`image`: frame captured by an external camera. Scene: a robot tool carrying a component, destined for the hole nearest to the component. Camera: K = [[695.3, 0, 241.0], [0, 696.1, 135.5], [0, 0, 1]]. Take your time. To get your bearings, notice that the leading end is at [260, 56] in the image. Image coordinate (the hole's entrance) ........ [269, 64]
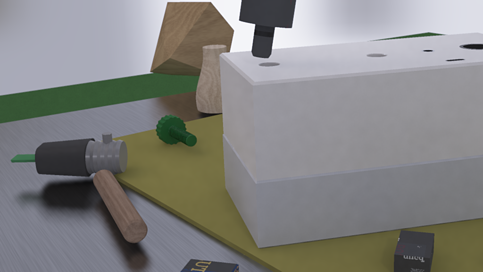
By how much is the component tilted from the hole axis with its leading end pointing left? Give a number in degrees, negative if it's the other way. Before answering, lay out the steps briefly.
Leading end at [260, 56]
20 mm back along its center line: [266, 13]
If it were straight, that would be at [259, 13]
The difference has a component of 7.8 px right
At about 2.2 px/mm, that's 7.8 / 2.2 = 3.5 mm
Its top leans asin(3.5 / 20) = 10° that way, so its leading end points left
So: 10
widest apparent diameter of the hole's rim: 20 px
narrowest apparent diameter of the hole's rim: 4 px
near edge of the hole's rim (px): [269, 66]
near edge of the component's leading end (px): [260, 57]
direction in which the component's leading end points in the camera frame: [-0.14, 0.96, 0.23]
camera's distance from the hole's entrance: 32.7 cm
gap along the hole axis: 4.0 mm
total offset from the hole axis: 4.3 mm
